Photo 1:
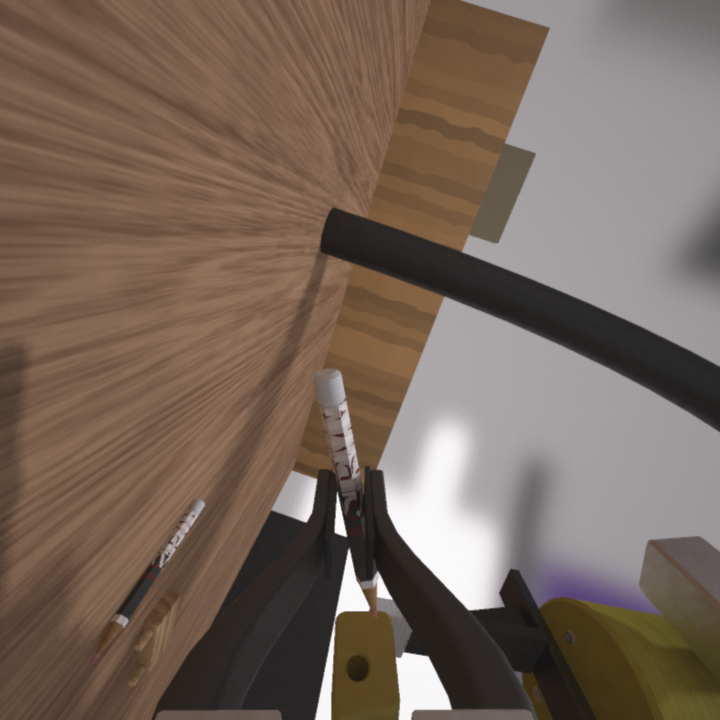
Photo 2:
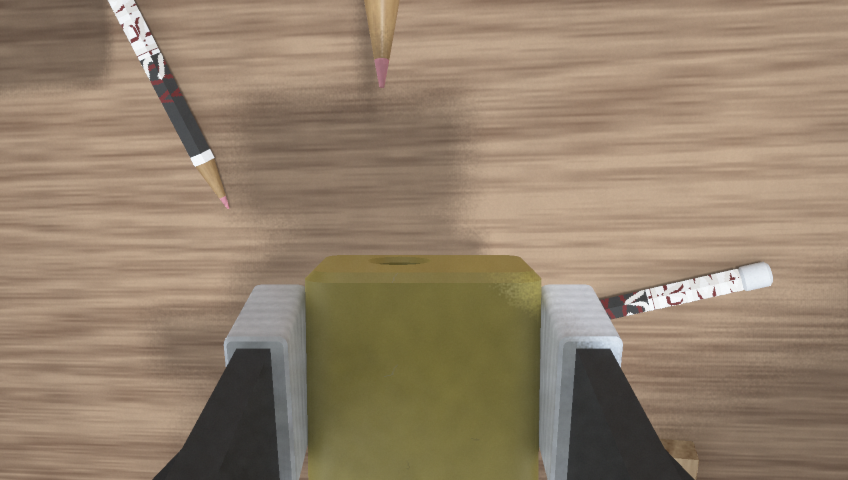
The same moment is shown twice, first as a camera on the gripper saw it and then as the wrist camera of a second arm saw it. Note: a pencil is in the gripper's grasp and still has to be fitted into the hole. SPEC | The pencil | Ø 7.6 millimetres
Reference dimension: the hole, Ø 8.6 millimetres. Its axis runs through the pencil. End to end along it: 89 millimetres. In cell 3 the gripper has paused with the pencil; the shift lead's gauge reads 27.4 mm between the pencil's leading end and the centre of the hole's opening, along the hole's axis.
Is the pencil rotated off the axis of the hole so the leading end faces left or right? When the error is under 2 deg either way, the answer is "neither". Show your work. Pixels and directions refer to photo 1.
Leading end at (375, 616)
50 mm back along its center line: (350, 493)
If it were straight, that would be at (381, 491)
The difference has a component of 30.6 px left
At about 3.37 px/mm, that's 30.6 / 3.37 = 9.1 mm
Its tail end leans asin(9.1 / 50) = 10° that way, so its leading end points right
So: Right

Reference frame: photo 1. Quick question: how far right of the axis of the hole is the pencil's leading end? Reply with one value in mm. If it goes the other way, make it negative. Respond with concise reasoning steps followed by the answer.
Leading end at (375, 616), hole at (357, 666)
Gap along the axis ≈ 27.4 mm
Pushed straight in, it lands at (372, 673)
Its miss has a component of 15.4 px right
Scale that way ≈ 2.75 px/mm
Offset = 15.4 / 2.75 = 5.6 mm
So: 5.6

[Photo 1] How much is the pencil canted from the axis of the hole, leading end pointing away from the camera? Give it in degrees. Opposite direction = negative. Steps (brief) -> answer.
If it were straight, the pencil would be seen about 37° from end-on
It's seen about 37° from end-on
Its tail end leans 37 - 37 = 0°
So: 0

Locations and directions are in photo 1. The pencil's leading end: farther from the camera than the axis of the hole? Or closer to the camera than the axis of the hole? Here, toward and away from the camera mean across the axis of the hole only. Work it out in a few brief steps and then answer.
Photo 1: leading end at (375, 616), hole at (357, 666)
Photo 2: leading end at (381, 87), hole at (399, 260)
Let g be the gap along the axis, d the offset away from photo 1's camera, and s the offset to the right in photo 1
s ≈ 5.6 mm
In photo 1 it looks 12.7 mm out along the axis: 0.53 g + 0.85 d - 0.03 s = 12.7
In photo 2 it looks 26.4 mm out along the axis: 0.99 g - 0.01 d - 0.13 s = 26.4
Solving: g = 27.4 mm, d = -1.9 mm
So: Closer
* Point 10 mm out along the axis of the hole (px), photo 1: (358, 646)
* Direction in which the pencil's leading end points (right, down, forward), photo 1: [0.16, 0.94, 0.29]
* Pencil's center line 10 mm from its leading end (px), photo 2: (381, 23)
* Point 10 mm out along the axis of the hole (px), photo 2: (398, 199)
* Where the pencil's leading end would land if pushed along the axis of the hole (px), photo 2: (382, 265)

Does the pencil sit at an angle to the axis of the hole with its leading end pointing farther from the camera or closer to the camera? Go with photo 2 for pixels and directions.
Closer
